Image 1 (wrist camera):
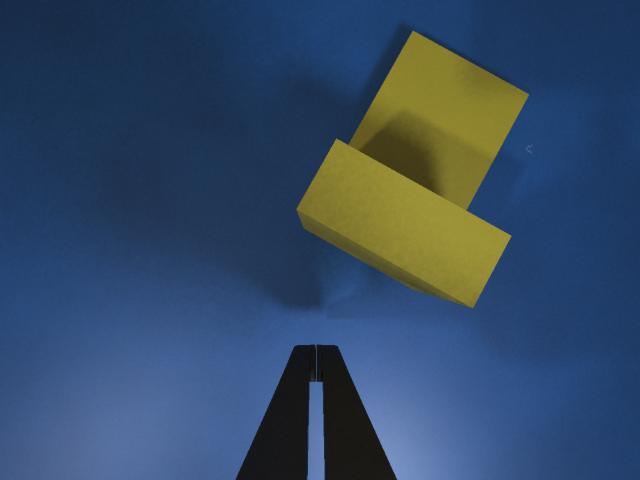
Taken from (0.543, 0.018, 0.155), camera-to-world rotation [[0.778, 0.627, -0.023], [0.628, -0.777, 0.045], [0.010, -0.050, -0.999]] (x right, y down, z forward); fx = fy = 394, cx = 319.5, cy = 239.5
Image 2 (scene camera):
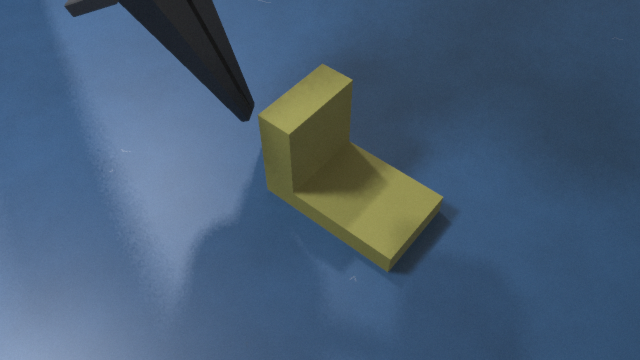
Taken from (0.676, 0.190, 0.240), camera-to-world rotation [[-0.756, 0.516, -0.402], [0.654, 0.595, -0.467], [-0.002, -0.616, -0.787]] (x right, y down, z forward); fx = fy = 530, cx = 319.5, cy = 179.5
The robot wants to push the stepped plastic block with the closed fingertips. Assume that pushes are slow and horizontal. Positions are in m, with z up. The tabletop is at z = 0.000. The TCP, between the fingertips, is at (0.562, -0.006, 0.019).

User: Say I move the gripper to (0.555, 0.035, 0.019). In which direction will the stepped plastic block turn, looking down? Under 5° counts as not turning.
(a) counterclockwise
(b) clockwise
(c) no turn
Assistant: c

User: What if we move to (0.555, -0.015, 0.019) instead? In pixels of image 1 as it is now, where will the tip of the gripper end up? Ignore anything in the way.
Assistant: (281, 357)
